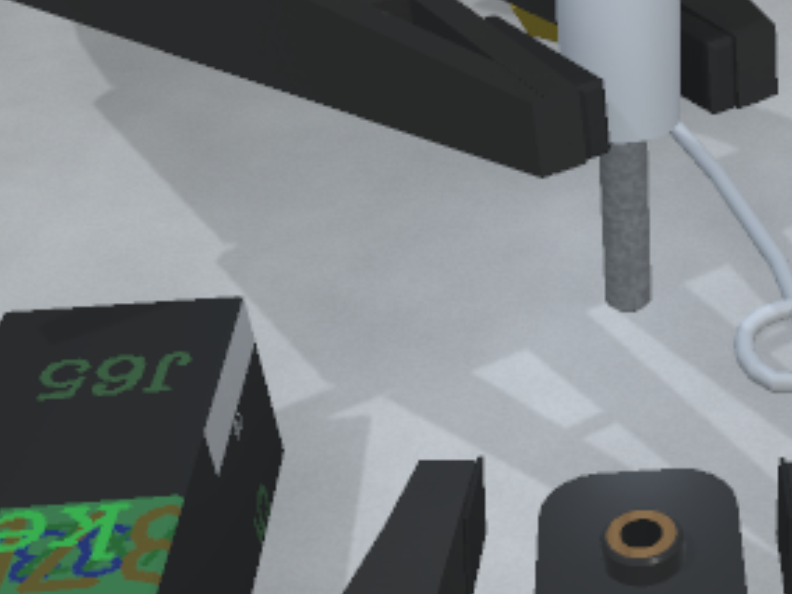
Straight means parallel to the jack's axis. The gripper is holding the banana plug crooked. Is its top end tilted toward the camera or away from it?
away

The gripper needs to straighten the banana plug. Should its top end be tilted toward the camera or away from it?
toward

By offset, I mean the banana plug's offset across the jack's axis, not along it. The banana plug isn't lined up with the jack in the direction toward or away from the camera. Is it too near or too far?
Too near

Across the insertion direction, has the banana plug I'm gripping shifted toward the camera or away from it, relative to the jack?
It has shifted toward the camera.

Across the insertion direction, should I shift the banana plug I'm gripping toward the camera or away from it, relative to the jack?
I should shift it away from the camera.

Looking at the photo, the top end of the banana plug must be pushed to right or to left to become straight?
left

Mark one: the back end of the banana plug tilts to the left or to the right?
right

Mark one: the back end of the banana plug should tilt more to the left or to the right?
left
